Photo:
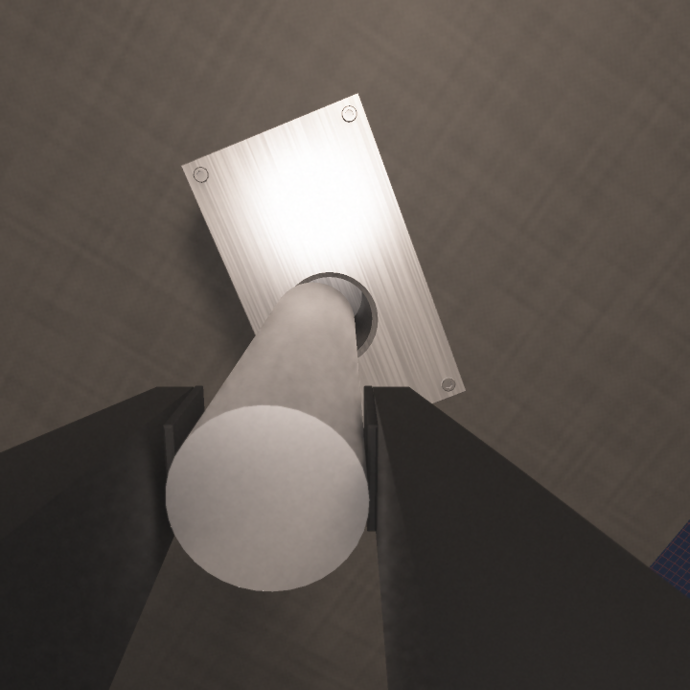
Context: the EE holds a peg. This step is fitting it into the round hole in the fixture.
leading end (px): [313, 323]
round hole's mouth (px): [329, 320]
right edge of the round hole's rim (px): [372, 320]
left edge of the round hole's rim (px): [286, 320]
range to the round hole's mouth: 22.3 cm
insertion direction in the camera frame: [-0.04, -0.23, 0.97]
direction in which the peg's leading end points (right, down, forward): [0.00, -0.23, 0.97]
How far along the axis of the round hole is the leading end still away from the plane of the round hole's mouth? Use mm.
Unclear when looking along the axis: probably 0 to 11 mm. A look from the side would settle it.
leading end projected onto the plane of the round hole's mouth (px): [313, 321]
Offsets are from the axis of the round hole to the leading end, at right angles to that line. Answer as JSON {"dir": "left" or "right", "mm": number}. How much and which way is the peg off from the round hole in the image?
{"dir": "left", "mm": 6}
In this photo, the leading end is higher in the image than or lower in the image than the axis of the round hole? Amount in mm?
0 mm
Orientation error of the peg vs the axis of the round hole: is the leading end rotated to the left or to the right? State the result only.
right
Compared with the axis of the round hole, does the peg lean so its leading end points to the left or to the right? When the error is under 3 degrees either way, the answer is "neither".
neither
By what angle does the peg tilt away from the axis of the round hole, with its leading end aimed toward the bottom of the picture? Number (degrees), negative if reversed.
0
